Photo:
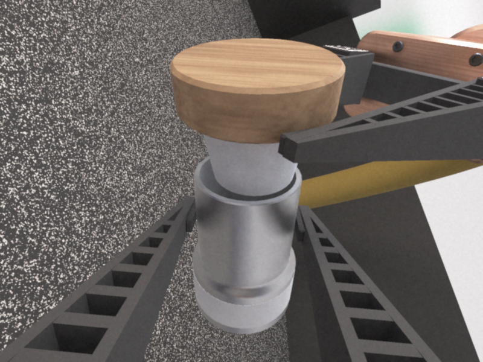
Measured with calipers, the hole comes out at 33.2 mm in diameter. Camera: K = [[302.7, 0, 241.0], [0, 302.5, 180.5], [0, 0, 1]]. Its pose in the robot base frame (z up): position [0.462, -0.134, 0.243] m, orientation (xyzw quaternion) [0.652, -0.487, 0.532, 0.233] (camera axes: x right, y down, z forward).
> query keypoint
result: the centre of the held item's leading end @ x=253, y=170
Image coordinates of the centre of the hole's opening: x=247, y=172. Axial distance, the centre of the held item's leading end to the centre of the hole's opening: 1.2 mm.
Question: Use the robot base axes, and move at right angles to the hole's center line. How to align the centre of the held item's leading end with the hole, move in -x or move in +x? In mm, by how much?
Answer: +x, 1 mm
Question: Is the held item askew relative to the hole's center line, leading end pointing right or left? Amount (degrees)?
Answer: right, 1°
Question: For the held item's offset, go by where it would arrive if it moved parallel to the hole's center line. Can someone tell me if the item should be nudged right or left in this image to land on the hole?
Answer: It should be nudged left.
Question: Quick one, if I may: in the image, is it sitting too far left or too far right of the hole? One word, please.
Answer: right
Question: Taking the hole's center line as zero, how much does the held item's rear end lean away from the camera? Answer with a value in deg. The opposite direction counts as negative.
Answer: -5
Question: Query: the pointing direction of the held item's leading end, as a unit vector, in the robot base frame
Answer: [-0.42, -0.83, -0.37]
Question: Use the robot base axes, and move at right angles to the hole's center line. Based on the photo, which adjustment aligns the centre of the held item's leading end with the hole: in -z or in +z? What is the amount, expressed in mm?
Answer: -z, 2 mm
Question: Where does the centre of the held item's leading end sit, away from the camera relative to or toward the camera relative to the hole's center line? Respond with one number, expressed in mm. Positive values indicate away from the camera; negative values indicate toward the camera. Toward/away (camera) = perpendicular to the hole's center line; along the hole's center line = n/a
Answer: -1
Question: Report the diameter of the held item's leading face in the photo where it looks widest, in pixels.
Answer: 79 px
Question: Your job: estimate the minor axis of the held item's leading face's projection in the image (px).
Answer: 46 px
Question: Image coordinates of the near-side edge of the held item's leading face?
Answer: x=252, y=195
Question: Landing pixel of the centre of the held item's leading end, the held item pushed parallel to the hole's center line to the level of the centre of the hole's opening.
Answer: x=253, y=173
